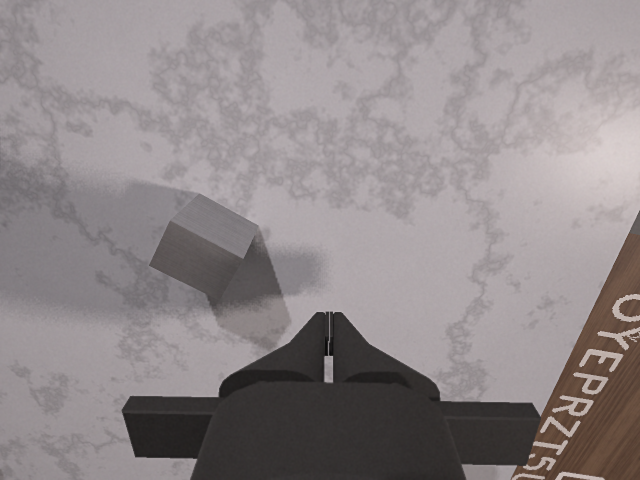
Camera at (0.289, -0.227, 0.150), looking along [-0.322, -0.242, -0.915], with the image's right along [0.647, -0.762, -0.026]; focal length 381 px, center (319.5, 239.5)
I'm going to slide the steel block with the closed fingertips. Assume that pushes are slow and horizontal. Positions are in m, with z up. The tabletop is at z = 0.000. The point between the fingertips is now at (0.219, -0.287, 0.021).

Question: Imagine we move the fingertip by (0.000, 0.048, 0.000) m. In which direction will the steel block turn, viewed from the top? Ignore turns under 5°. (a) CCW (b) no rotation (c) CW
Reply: a
